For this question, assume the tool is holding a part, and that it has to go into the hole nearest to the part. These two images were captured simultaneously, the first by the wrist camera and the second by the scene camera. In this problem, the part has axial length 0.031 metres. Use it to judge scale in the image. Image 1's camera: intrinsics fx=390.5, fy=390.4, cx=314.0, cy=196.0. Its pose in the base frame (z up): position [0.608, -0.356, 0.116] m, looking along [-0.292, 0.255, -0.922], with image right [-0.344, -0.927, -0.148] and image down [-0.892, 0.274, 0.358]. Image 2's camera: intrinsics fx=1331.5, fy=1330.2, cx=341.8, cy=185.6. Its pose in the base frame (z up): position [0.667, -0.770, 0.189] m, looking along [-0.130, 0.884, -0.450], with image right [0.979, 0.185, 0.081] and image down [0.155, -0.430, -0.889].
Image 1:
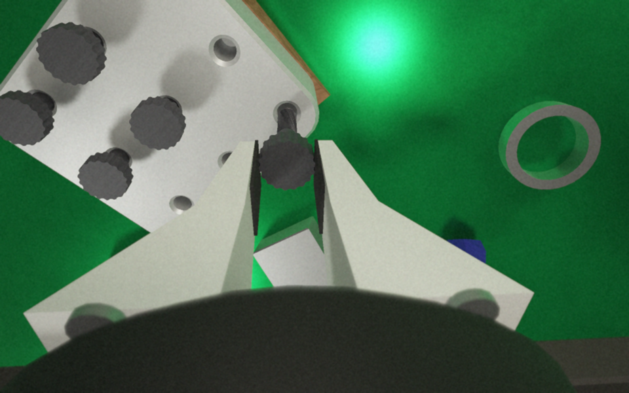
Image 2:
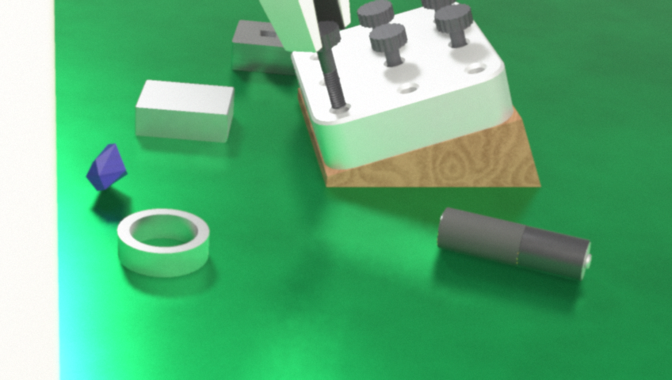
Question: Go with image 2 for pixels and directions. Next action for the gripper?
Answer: It's lined up and straight, so slide it straight in.
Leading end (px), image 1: (287, 116)
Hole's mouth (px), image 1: (287, 114)
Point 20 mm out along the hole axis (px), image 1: (287, 143)
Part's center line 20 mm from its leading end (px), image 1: (287, 145)
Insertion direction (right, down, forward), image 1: [-0.06, -0.58, 0.81]
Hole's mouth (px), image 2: (340, 108)
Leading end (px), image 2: (339, 105)
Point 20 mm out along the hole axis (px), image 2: (326, 60)
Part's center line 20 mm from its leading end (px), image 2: (326, 57)
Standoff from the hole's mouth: 1.1 mm
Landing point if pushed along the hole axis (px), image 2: (339, 108)
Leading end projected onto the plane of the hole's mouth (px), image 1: (287, 114)
